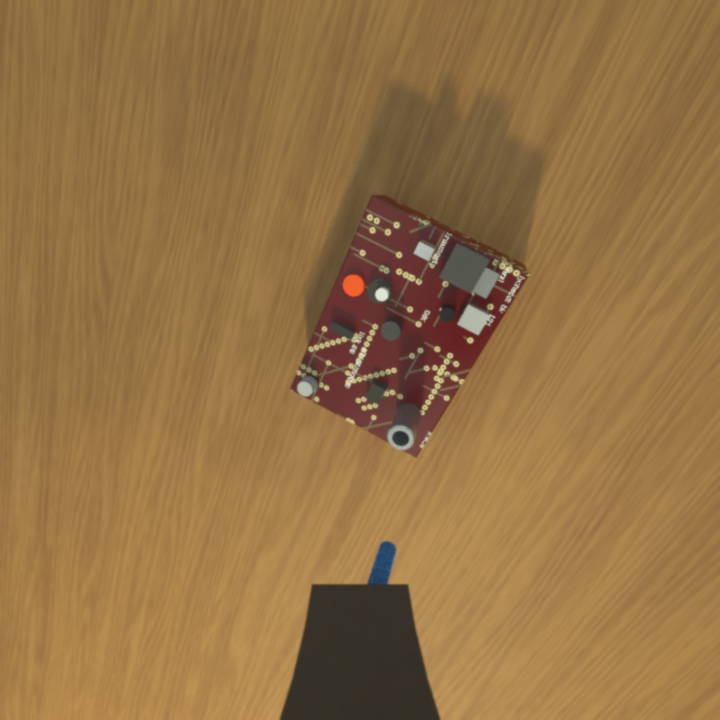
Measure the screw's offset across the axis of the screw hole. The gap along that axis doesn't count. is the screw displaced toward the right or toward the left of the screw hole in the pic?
toward the right
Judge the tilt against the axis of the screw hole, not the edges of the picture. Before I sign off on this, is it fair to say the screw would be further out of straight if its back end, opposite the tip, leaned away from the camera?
No
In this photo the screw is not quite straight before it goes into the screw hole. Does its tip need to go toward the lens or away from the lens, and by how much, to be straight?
Toward the lens, 5°
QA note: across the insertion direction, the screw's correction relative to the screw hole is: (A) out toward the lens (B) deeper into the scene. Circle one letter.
A
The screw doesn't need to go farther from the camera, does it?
No, it doesn't.
